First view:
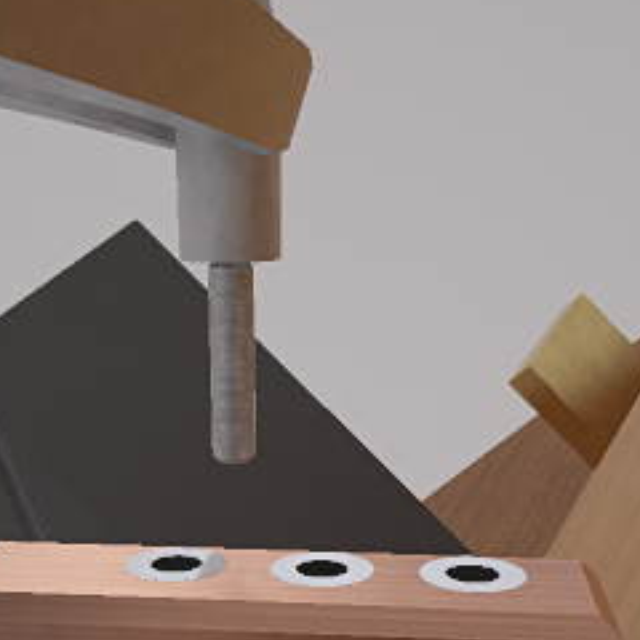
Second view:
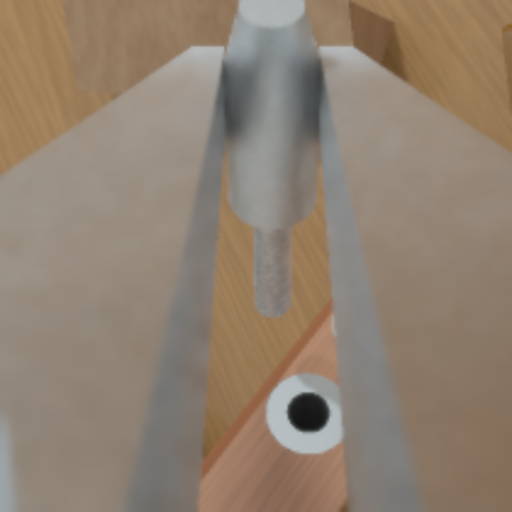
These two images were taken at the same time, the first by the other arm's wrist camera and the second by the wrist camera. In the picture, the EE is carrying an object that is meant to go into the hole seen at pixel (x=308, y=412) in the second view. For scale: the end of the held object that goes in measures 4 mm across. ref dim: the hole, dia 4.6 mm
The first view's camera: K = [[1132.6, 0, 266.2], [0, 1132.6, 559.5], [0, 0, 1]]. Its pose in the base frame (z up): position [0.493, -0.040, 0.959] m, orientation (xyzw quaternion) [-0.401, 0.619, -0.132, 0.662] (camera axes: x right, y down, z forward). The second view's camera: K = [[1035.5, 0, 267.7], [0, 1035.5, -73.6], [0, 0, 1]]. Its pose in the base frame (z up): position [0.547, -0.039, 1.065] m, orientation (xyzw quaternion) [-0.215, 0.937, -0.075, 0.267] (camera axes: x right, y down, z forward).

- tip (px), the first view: [234, 460]
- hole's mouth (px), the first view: [176, 564]
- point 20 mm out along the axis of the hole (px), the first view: [167, 336]
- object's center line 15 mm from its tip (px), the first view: [231, 294]
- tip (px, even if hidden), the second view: [272, 304]
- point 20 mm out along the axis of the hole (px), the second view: [312, 297]
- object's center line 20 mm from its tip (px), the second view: [272, 180]
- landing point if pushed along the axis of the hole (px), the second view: [272, 346]
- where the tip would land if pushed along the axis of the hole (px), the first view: [236, 538]
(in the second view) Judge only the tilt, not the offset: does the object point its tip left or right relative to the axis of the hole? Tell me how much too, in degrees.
0°
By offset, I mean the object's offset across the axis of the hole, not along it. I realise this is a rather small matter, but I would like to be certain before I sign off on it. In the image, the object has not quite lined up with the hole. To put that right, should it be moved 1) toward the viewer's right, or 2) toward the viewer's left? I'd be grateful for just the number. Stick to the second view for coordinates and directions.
1
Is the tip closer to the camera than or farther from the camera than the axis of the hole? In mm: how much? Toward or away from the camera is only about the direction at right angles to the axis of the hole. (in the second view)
7.8 mm farther
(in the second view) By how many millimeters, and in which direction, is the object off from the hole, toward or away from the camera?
7.8 mm away from the camera
